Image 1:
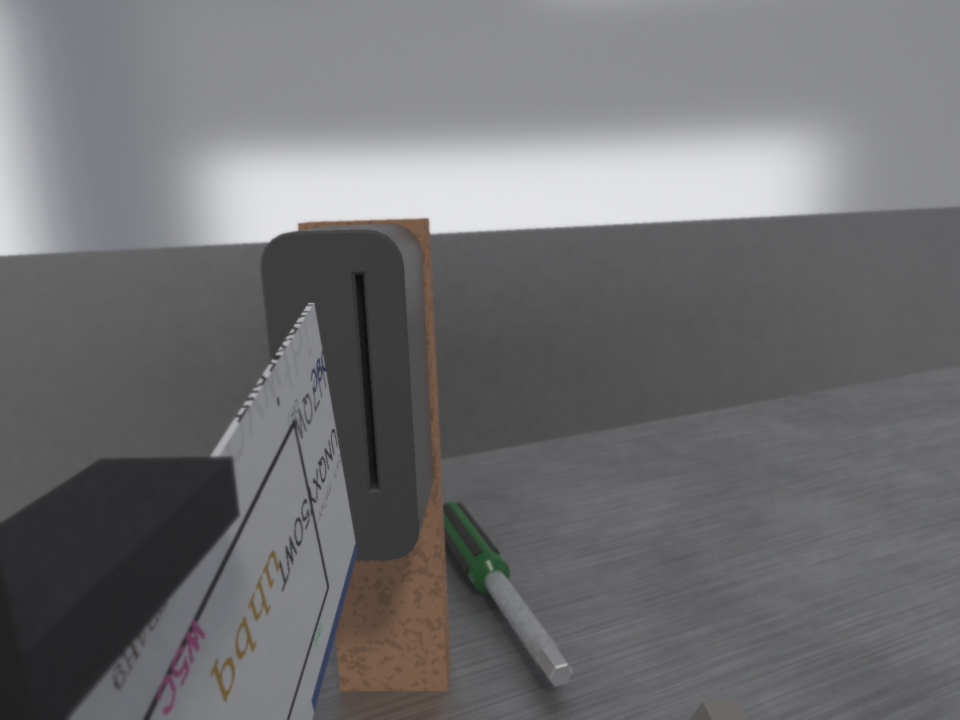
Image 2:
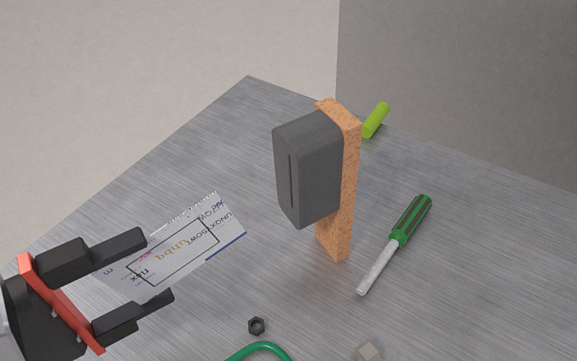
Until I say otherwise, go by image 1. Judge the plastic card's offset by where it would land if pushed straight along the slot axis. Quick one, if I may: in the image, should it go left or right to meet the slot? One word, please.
left

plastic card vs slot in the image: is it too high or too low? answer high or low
high

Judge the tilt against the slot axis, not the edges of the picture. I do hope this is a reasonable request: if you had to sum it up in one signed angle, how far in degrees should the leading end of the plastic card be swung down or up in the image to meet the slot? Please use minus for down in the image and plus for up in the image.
-15°

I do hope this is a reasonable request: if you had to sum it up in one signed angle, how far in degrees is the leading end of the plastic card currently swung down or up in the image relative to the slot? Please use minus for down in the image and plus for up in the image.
+15°

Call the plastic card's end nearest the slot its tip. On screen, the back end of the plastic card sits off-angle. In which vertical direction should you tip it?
Up
